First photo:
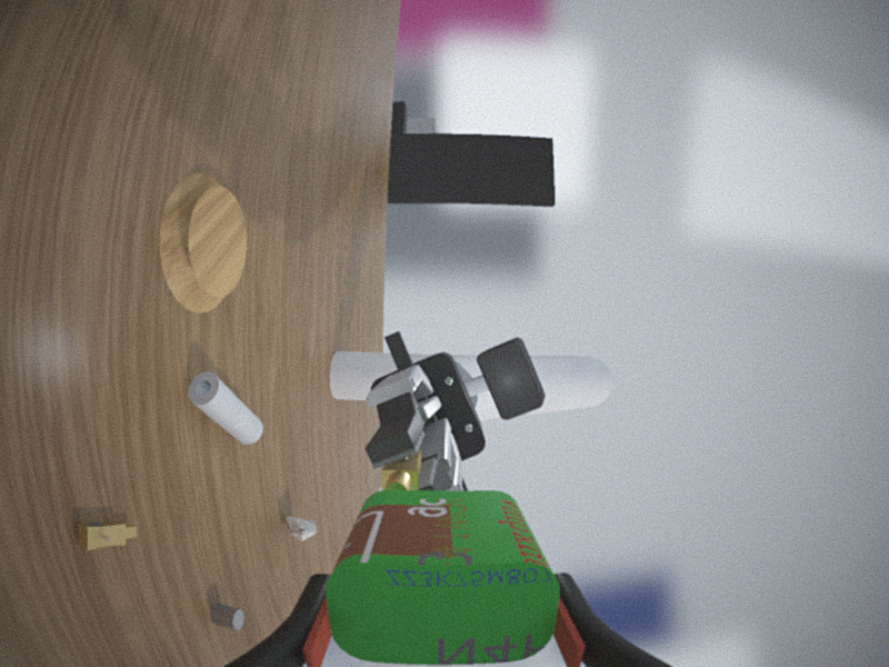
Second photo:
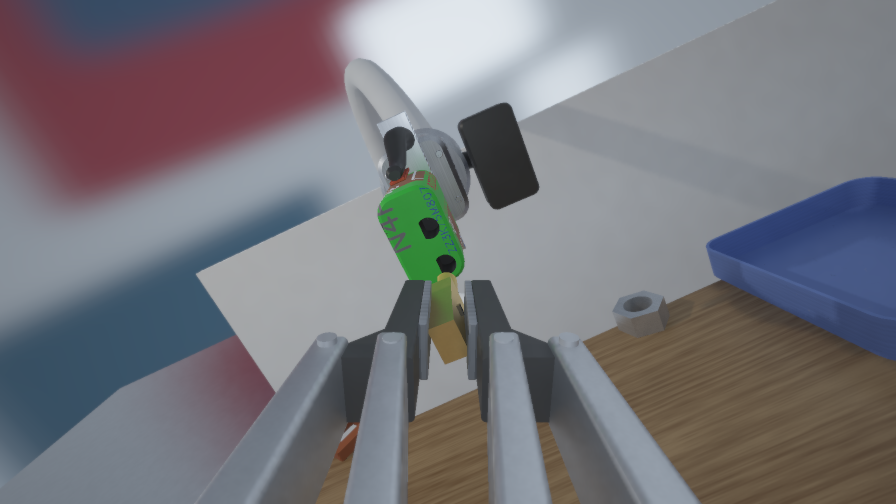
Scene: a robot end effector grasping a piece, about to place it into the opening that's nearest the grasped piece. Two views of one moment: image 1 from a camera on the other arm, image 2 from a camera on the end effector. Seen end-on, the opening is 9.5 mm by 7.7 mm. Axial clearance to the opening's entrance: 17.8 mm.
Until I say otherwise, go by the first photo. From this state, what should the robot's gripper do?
It's lined up and straight, so guide it straight in.
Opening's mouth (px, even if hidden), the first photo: (390, 515)
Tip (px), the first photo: (396, 493)
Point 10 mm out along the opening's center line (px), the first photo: (394, 502)
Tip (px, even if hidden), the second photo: (446, 281)
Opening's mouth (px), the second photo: (445, 264)
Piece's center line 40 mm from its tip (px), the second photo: (448, 336)
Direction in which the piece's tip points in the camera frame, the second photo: [-0.02, -0.34, 0.94]
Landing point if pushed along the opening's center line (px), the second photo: (445, 264)
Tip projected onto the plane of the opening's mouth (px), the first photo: (390, 515)
